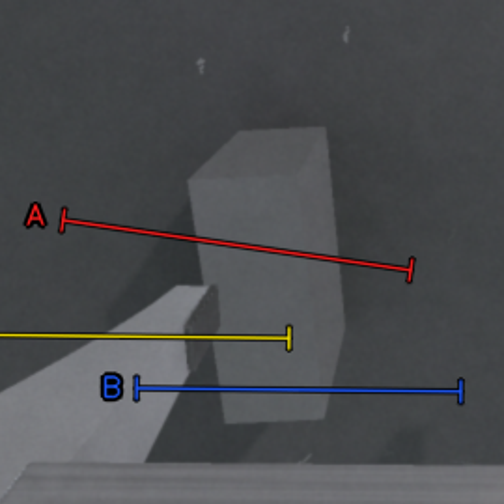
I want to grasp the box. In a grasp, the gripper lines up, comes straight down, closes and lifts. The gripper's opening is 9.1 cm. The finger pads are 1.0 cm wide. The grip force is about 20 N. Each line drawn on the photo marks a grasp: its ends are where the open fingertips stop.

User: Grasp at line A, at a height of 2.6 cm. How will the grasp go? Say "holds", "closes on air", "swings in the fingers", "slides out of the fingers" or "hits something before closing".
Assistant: holds
